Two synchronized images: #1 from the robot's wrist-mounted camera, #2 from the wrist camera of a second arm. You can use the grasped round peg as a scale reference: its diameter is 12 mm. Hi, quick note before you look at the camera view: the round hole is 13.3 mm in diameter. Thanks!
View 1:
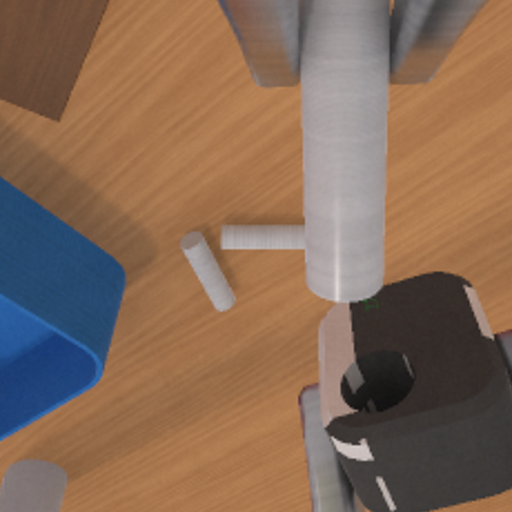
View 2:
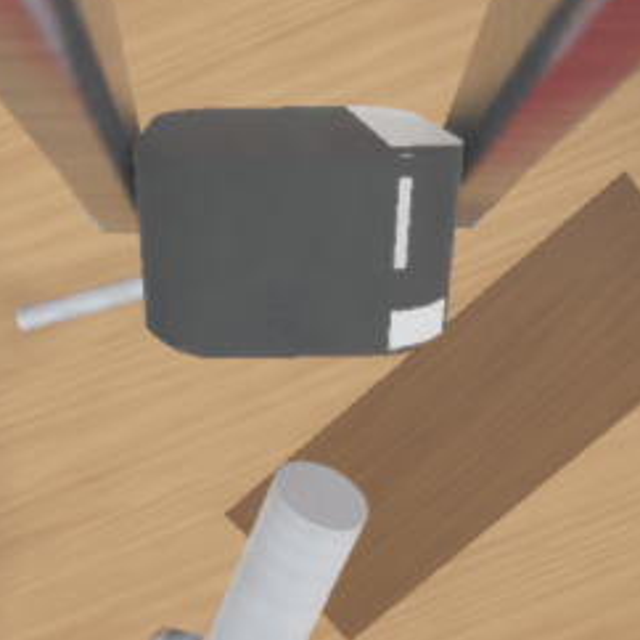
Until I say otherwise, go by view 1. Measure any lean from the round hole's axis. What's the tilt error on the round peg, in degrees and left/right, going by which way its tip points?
18.9° left

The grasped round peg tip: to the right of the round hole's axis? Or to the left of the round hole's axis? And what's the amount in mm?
right, 1.4 mm

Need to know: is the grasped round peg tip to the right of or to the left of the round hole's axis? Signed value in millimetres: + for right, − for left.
1.4
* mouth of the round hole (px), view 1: [377, 379]
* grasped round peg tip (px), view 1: [344, 278]
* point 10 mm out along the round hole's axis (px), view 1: [359, 336]
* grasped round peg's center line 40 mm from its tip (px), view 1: [344, 22]
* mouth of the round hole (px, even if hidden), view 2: [339, 322]
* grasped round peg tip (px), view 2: [321, 494]
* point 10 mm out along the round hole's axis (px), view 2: [336, 402]
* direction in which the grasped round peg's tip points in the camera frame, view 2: [0.31, -0.87, -0.39]
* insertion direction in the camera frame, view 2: [-0.01, -0.93, -0.37]
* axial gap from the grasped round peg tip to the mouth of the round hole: 22.3 mm
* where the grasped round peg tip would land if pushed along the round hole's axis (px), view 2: [326, 324]
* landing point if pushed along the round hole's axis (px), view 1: [386, 380]
